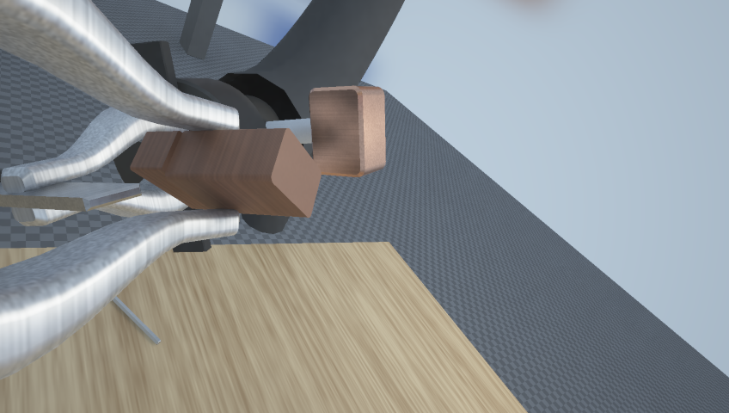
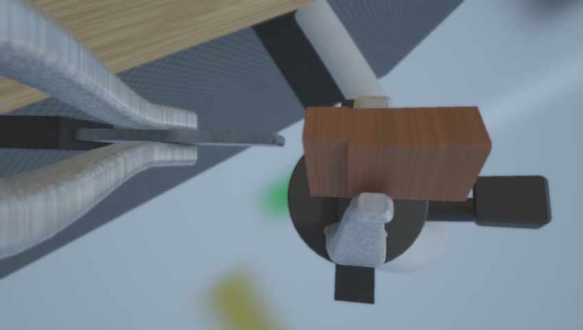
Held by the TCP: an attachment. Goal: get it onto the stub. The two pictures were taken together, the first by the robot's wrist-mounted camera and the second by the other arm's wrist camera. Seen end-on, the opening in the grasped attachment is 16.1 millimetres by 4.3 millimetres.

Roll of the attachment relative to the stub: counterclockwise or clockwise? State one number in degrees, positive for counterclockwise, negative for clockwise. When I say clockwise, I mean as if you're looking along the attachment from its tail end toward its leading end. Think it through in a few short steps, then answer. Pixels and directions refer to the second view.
Across its leading end, its midline runs from (306, 170) to (310, 139)
Matched to the stub, that would run from (308, 175) to (308, 133)
So it's rolled about 41° clockwise
Answer: -41

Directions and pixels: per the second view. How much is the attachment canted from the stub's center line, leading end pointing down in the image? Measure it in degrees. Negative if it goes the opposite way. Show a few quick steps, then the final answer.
Leading end at (308, 154)
30 mm back along its center line: (433, 155)
If it were straight, that would be at (432, 158)
The difference has a component of 2.8 px up in the image
At about 4.18 px/mm, that's 2.8 / 4.18 = 0.7 mm
Its tail end leans asin(0.7 / 30) = 1° that way, so its leading end points down in the image
Answer: 1

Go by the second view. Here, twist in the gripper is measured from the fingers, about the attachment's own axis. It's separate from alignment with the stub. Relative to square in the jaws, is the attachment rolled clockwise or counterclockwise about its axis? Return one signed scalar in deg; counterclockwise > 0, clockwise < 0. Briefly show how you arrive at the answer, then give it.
Across its leading end, its midline runs from (306, 170) to (310, 139)
Square in the fingers, that would run from (307, 175) to (309, 134)
So it's rolled about 27° clockwise
Answer: -27

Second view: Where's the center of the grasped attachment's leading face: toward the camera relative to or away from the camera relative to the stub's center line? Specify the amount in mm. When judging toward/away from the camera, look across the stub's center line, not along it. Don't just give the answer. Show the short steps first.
The second view: leading end at (308, 154), stub at (281, 140)
The first view: leading end at (171, 172), stub at (116, 196)
Let g be the gap along the axis, d the offset away from the second view's camera, and s the offset downward in the second view
s ≈ 3.7 mm
In the second view it looks 7.0 mm out along the axis: 0.98 g + 0.19 d = 7.0
In the first view it looks 11.9 mm out along the axis: 0.58 g - 0.77 d - 0.26 s = 11.9
Solving: g = 9.1 mm, d = -9.9 mm
Answer: toward, 9.9 mm

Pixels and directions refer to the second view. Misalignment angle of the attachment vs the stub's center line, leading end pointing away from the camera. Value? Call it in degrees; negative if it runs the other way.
2

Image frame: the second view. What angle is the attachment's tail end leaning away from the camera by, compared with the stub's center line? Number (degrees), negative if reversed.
-2

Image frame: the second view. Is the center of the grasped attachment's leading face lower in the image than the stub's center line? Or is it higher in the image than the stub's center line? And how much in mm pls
lower, 3.7 mm

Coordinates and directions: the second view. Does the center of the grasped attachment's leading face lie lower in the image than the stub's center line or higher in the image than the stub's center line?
lower

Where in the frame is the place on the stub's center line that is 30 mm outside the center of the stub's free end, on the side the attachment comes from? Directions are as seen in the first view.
(209, 199)

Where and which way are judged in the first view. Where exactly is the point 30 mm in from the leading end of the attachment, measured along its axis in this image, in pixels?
(269, 174)

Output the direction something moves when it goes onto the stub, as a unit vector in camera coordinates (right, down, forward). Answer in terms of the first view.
[-0.93, -0.04, 0.37]

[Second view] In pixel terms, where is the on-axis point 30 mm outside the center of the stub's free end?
(387, 142)

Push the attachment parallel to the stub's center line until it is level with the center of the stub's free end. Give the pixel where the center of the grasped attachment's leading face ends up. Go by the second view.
(273, 153)

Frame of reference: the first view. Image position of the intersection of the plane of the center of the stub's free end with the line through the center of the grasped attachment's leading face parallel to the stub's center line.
(146, 172)

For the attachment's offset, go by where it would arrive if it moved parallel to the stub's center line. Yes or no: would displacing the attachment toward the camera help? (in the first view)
Yes

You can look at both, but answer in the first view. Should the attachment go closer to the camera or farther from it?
Closer
